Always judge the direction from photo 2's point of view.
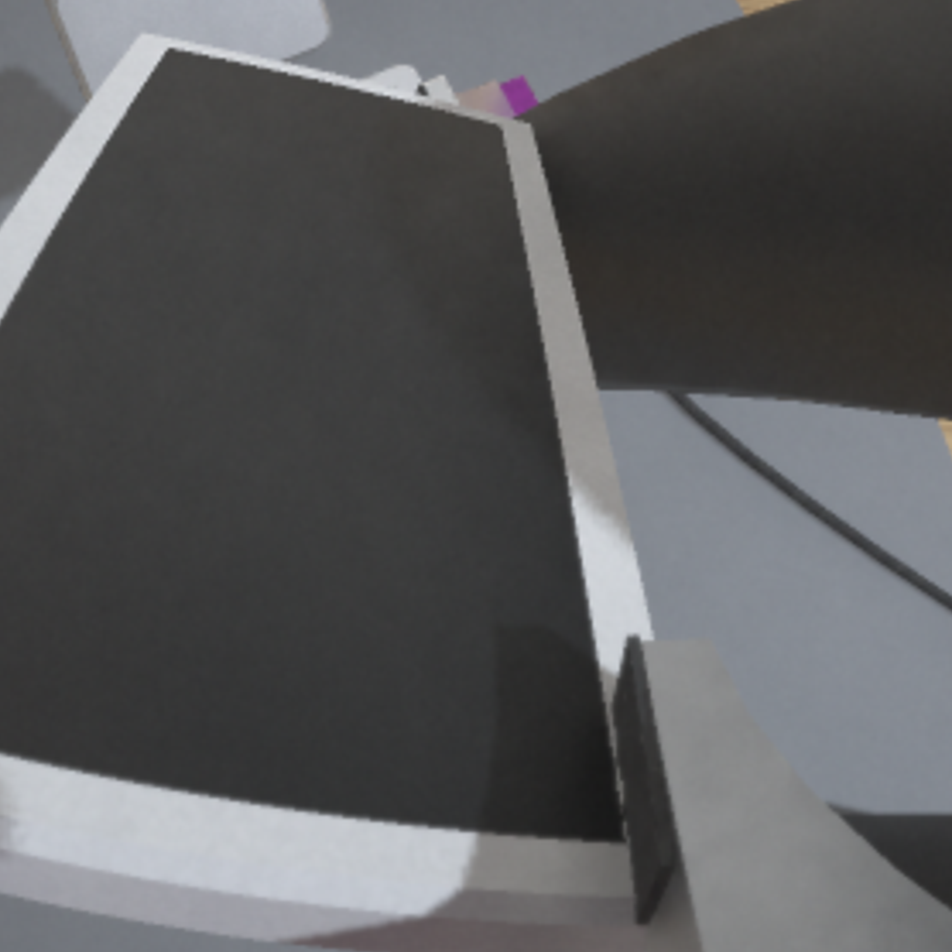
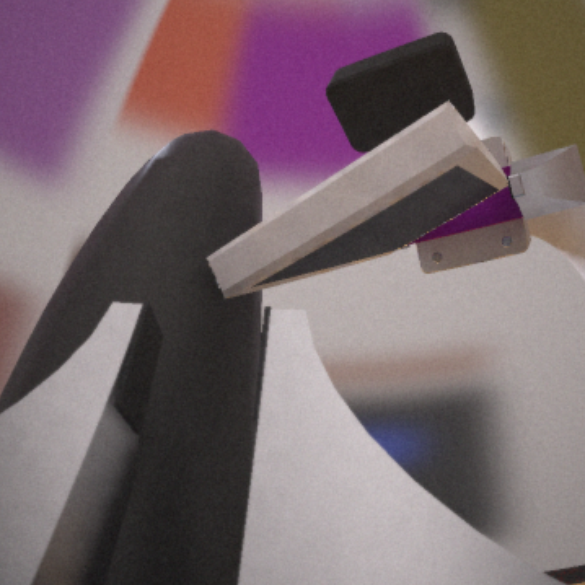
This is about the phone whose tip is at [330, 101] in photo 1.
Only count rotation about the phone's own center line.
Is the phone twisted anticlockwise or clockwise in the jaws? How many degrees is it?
16° anticlockwise
